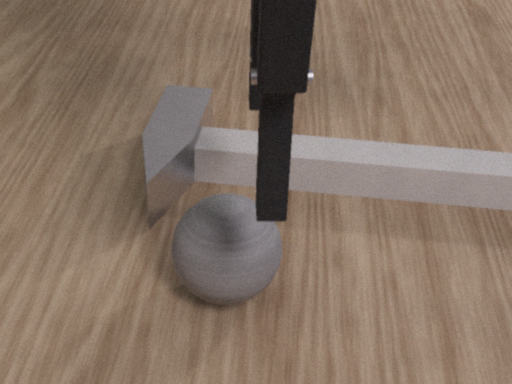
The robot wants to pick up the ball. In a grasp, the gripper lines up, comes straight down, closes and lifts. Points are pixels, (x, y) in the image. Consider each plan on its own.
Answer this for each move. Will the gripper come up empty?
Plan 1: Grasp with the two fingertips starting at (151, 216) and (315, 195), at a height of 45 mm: Yes
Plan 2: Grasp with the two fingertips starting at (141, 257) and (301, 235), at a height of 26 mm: No
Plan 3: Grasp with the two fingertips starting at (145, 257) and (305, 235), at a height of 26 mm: No
